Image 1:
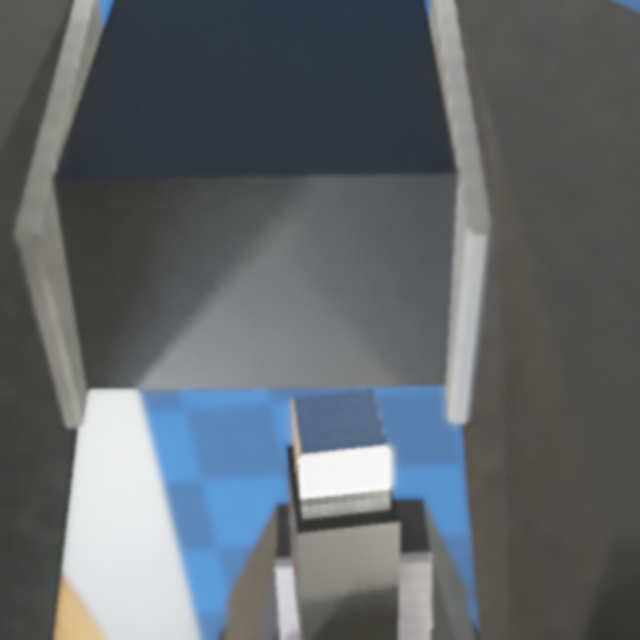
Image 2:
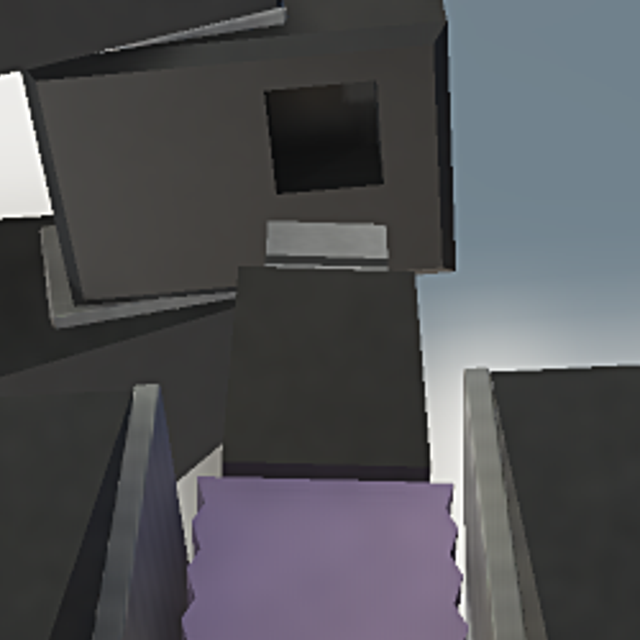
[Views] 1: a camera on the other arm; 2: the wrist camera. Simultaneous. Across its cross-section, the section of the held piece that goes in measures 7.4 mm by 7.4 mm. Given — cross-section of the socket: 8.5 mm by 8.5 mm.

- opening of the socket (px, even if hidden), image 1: (312, 192)
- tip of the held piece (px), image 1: (338, 420)
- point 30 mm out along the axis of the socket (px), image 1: (318, 472)
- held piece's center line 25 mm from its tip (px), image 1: (343, 616)
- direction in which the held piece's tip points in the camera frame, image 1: [-0.03, -0.86, -0.51]
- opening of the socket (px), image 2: (325, 138)
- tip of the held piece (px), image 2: (325, 272)
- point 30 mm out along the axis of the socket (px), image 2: (342, 354)
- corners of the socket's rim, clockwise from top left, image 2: (263, 90), (376, 80), (383, 184), (276, 194)
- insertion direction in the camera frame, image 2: [-0.05, -0.67, 0.74]
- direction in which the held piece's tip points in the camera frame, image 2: [-0.02, -0.66, 0.75]
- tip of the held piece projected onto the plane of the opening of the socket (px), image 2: (314, 117)
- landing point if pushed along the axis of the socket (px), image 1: (336, 197)
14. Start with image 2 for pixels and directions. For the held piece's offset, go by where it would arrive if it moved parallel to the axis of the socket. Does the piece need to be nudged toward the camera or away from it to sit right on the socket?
Away from it
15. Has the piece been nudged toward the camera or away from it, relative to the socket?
Toward it
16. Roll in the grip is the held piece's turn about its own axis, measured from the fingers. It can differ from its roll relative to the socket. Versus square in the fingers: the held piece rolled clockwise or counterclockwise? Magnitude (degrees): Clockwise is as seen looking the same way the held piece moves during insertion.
clockwise, 5 degrees
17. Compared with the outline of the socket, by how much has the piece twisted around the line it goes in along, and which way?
Clockwise, 7°.
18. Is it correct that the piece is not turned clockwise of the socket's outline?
No
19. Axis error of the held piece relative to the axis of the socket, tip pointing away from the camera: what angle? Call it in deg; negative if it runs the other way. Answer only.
1
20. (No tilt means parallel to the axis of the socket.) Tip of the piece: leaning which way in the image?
Right
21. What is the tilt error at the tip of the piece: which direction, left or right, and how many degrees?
Right, 2°
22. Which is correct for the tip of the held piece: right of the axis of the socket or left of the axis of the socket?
left
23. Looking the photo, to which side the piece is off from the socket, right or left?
Left
